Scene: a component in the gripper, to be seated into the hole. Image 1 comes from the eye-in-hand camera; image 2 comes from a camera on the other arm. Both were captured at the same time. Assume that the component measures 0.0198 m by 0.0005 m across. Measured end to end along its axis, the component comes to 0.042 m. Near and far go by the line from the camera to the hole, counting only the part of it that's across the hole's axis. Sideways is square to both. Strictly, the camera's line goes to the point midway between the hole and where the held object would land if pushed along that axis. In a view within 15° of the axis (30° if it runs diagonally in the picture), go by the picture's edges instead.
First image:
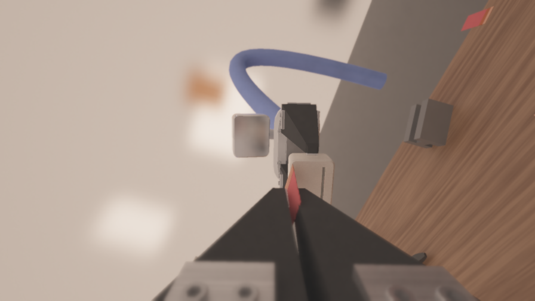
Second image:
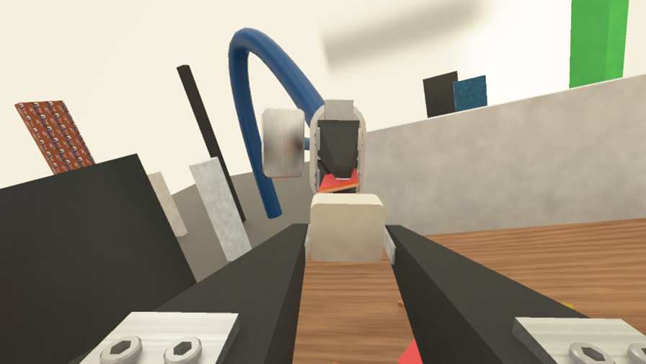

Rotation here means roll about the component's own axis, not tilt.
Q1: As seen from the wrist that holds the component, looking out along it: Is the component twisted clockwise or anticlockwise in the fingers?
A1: clockwise

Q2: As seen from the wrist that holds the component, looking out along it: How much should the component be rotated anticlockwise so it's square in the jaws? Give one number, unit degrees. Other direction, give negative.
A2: 14

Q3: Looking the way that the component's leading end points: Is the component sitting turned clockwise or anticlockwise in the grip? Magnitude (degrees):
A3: clockwise, 14°

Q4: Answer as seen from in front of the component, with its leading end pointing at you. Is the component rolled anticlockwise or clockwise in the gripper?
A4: anticlockwise

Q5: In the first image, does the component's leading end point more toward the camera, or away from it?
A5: away
